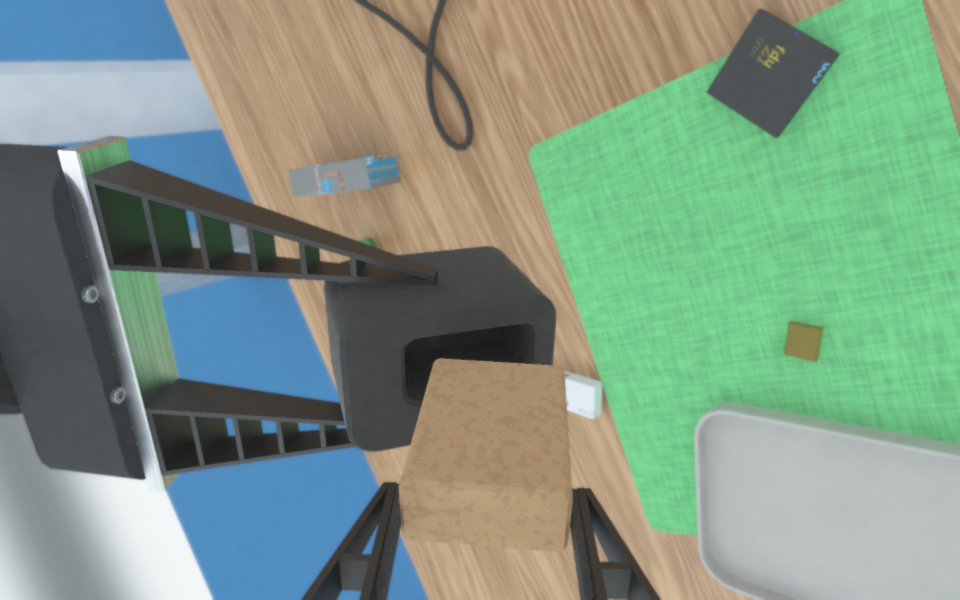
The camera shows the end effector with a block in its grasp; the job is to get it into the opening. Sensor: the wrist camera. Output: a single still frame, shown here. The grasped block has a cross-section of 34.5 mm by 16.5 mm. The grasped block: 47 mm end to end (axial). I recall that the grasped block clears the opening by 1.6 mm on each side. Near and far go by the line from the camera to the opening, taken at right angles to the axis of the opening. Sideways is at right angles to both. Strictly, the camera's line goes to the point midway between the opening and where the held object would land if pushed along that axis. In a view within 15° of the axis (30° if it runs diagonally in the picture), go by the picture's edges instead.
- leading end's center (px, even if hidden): [498, 386]
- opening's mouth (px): [473, 364]
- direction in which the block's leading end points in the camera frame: [0.09, -0.44, 0.89]
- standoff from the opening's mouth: 0.9 cm
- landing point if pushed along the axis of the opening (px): [486, 369]
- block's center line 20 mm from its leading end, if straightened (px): [526, 431]
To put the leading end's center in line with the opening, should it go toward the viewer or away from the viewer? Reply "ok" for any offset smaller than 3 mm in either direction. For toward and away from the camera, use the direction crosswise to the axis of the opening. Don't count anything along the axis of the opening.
toward
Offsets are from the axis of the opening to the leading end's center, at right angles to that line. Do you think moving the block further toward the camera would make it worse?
No
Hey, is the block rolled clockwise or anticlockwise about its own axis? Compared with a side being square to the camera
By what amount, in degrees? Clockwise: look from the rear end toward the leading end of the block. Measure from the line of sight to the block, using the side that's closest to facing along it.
3 degrees anticlockwise
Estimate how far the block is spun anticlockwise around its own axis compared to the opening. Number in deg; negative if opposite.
0
